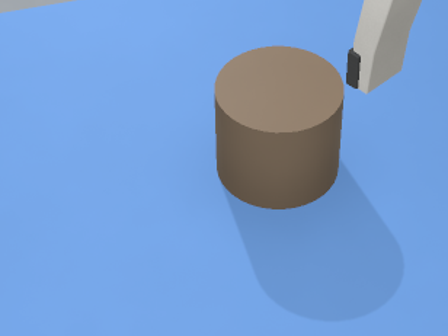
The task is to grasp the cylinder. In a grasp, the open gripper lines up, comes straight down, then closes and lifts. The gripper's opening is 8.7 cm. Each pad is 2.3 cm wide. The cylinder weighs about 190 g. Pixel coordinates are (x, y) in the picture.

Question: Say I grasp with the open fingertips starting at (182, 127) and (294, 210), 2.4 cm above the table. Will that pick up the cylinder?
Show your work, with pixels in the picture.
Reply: Way in: clear.
The fingers overlap it by 3.4 cm from their tips.
They meet a corner or a slope.
That's too steep for friction to hold.
Answer: No.
